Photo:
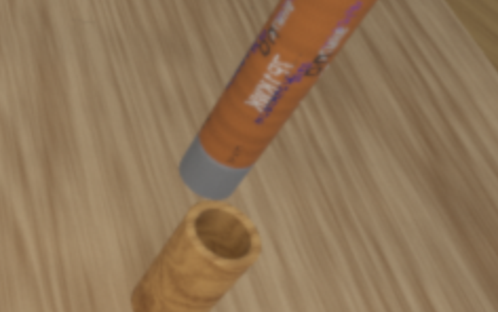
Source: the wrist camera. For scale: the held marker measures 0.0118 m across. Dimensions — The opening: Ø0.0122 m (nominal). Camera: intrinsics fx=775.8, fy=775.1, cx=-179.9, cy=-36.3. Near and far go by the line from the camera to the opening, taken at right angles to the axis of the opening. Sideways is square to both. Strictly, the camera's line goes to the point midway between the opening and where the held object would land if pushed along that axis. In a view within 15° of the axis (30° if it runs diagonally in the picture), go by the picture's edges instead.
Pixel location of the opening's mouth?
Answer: (223, 232)
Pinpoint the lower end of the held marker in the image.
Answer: (205, 177)
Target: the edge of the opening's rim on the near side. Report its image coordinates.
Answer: (211, 249)
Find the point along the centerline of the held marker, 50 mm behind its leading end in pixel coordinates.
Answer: (306, 30)
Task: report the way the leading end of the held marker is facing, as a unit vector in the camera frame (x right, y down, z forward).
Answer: [0.00, 0.71, 0.71]
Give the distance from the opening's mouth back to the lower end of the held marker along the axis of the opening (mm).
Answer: 16.3 mm
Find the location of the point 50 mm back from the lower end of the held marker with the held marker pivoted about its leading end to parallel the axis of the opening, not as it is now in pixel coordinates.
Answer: (306, 30)
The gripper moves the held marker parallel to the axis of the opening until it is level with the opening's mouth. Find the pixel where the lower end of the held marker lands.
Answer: (181, 213)
